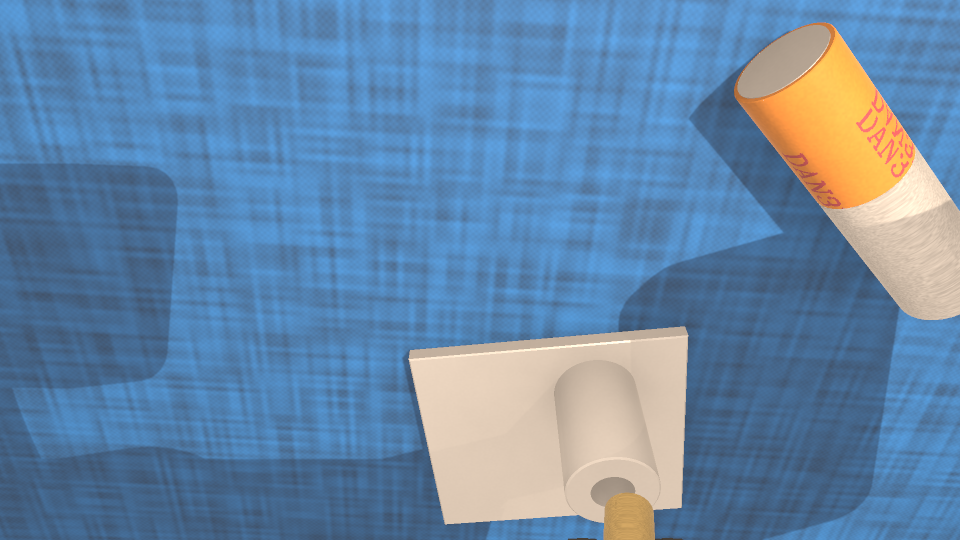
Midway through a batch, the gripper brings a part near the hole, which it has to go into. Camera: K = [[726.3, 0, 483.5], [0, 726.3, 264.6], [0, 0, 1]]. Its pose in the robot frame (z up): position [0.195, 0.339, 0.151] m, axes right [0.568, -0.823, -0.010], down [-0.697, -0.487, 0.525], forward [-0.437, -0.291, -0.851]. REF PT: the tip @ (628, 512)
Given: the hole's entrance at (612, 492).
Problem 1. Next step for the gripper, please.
Swing the part's tail end 7° right and 12° away from the camera, pivoting on its tip. Move the part 2.6 mm left and 10.0 mm away from the camera. Then push it straight in.
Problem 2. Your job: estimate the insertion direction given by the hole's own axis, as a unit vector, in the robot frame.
[0.00, 0.00, -1.00]
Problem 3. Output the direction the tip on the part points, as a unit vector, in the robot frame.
[-0.04, -0.24, -0.97]
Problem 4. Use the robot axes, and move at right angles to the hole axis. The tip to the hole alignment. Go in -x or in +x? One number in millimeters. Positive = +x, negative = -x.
-8.6
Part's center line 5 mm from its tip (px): (629, 529)
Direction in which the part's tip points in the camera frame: [0.18, -0.36, 0.91]
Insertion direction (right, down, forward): [0.01, -0.53, 0.85]
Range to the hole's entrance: 17.4 cm
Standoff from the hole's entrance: 14.0 mm
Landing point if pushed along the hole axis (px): (618, 459)
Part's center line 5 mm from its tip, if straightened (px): (633, 533)
